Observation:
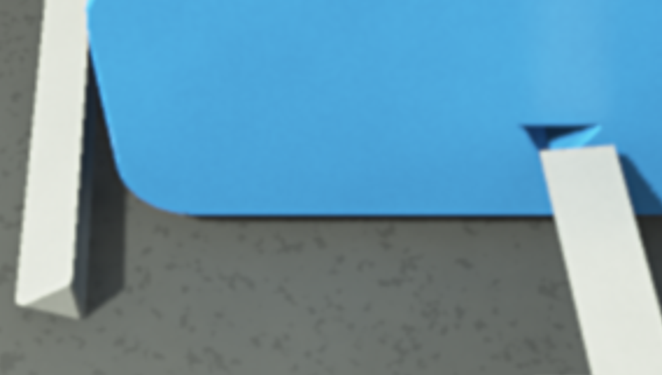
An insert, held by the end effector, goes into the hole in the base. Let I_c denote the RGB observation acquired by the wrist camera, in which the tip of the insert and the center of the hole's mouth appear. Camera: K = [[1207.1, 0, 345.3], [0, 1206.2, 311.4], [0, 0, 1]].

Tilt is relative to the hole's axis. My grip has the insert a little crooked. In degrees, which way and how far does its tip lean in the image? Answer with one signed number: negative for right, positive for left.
5°

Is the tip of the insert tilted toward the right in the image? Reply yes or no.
no

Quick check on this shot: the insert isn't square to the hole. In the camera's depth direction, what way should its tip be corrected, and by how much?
Away from the camera, 5°

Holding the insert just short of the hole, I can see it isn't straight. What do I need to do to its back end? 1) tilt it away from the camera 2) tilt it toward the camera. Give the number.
2
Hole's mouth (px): [557, 142]
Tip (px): [572, 159]
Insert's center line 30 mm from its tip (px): [625, 368]
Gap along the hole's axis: 2.3 mm
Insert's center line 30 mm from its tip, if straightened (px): [602, 360]
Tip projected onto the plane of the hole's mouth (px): [570, 146]
